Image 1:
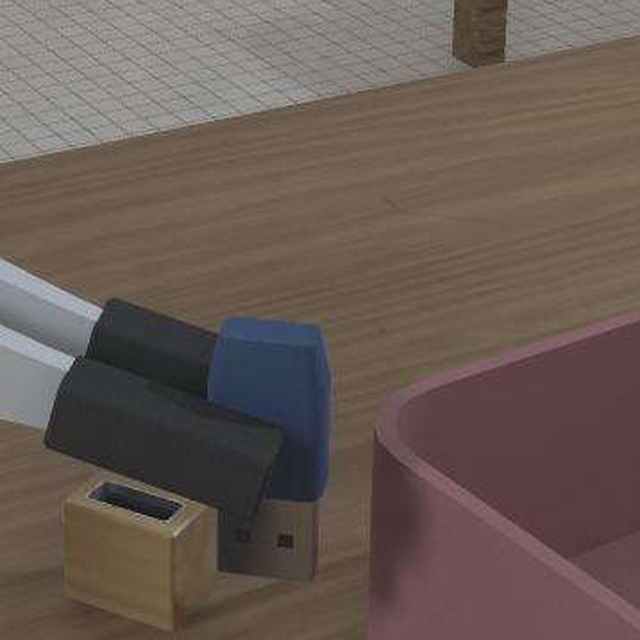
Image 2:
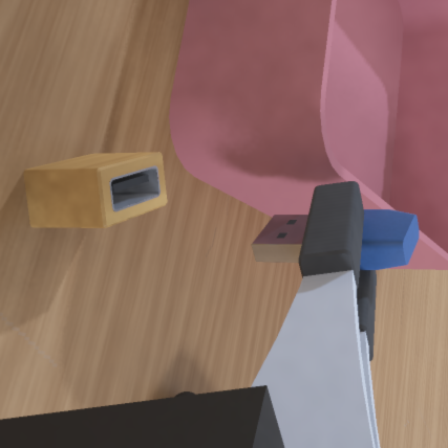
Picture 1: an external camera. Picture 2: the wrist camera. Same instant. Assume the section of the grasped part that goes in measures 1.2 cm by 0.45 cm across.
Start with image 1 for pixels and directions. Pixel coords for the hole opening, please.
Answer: (135, 501)
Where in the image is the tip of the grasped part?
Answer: (267, 568)
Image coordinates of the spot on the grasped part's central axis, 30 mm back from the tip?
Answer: (269, 351)
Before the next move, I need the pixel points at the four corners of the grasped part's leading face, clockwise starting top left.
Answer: (223, 553), (318, 564), (312, 584), (215, 572)
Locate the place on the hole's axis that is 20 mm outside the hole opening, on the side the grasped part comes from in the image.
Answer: (133, 370)
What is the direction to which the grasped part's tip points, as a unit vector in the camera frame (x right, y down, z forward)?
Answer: [0.01, 0.93, 0.37]
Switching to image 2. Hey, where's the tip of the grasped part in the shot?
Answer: (264, 237)
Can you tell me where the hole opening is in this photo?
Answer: (136, 187)
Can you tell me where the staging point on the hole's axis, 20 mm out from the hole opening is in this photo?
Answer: (238, 186)
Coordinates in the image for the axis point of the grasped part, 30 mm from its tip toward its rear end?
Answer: (398, 239)
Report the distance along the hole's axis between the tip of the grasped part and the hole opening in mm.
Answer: 8.2 mm
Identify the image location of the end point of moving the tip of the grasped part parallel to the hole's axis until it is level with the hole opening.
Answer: (230, 237)
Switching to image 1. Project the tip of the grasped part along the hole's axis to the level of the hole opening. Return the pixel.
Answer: (266, 625)
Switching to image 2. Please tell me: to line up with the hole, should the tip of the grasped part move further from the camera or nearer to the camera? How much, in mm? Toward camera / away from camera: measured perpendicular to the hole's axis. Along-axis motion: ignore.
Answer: nearer, 32.6 mm
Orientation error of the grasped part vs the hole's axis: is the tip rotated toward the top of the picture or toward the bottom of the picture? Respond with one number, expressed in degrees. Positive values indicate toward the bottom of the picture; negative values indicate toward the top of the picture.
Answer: 0.0
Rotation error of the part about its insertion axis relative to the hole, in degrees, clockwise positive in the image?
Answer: -17.2
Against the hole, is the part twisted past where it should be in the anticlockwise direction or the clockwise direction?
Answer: anticlockwise
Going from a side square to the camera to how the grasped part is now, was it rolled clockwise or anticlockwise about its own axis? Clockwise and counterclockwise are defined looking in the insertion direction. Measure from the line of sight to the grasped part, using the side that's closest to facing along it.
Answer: anticlockwise
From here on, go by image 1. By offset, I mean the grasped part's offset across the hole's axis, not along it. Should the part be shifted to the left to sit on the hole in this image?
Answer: Yes
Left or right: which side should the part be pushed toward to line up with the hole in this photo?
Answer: left
